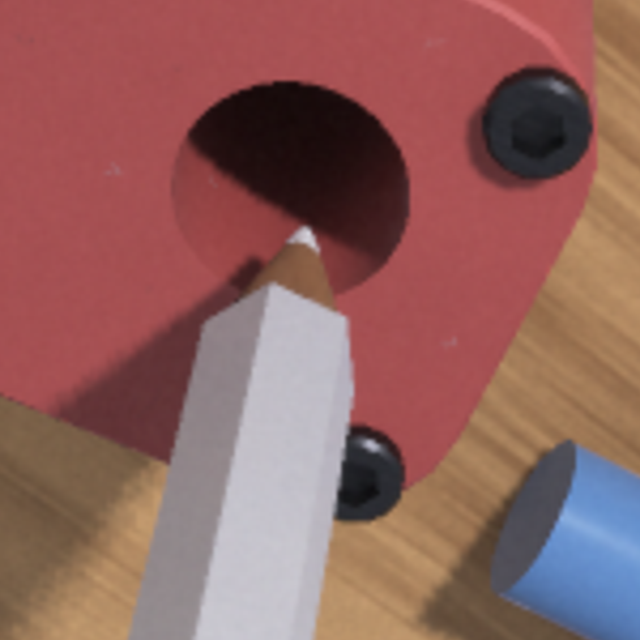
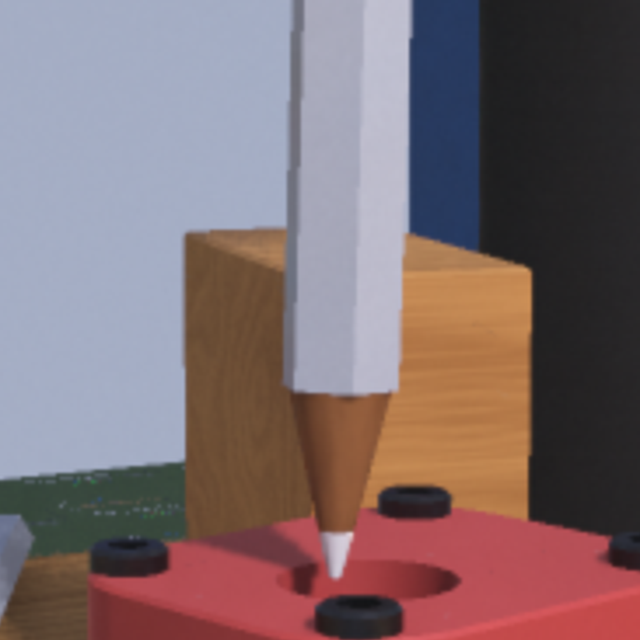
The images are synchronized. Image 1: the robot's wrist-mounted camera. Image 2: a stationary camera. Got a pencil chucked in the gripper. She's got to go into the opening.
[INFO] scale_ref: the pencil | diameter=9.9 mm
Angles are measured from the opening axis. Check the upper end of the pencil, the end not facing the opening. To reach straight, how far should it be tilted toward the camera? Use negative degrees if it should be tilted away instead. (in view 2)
2°
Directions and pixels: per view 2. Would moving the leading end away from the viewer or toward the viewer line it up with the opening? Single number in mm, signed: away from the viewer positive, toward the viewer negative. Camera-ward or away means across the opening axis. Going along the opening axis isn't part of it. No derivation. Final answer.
0
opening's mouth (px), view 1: x=290, y=194
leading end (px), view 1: x=304, y=234
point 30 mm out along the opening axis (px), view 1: x=261, y=446
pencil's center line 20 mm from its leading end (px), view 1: x=272, y=392
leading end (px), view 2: x=334, y=577
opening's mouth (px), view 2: x=367, y=579
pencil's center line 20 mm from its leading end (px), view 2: x=341, y=335
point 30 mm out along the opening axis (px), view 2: x=368, y=215
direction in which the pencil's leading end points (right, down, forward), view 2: [-0.02, 0.99, 0.17]
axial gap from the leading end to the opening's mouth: 0 mm
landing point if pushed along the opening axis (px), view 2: x=334, y=579
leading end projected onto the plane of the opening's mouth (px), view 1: x=304, y=232
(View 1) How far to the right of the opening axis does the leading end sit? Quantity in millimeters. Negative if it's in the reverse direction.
1
